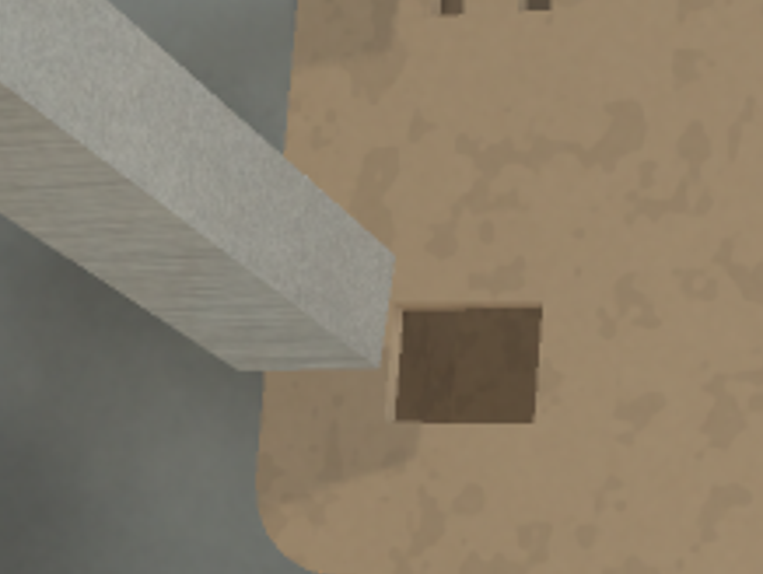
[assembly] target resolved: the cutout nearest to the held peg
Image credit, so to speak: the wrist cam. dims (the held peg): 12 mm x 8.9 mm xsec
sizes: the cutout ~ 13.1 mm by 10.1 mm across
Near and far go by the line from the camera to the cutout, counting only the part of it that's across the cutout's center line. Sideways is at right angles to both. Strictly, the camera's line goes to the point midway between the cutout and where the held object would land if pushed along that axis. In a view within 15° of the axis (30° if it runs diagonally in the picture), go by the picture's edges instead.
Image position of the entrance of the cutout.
(462, 362)

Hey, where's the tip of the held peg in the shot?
(318, 315)

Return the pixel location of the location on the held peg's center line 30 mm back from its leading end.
(88, 139)

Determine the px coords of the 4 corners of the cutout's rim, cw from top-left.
(394, 303), (542, 302), (533, 424), (384, 422)

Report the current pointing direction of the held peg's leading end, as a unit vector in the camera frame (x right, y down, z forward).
[0.36, 0.24, 0.90]

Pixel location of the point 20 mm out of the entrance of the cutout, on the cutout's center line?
(365, 303)

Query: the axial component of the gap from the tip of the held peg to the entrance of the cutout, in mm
15.4 mm

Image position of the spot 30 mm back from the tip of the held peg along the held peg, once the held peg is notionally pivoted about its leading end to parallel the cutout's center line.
(111, 198)

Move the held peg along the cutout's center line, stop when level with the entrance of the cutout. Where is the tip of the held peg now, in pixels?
(396, 359)

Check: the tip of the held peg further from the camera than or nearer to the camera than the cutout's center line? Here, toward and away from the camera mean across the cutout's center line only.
further

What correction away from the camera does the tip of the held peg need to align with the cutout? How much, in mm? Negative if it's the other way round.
-5.3

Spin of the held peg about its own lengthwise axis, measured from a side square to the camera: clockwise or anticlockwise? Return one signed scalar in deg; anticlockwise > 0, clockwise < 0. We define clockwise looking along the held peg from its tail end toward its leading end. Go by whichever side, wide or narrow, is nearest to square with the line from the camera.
34

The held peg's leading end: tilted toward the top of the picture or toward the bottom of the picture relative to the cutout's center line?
down

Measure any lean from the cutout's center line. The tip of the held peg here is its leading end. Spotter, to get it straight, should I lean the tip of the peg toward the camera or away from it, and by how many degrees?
Away from the camera, 7°

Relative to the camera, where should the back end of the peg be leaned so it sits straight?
Toward the camera

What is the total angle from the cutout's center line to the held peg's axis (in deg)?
9°
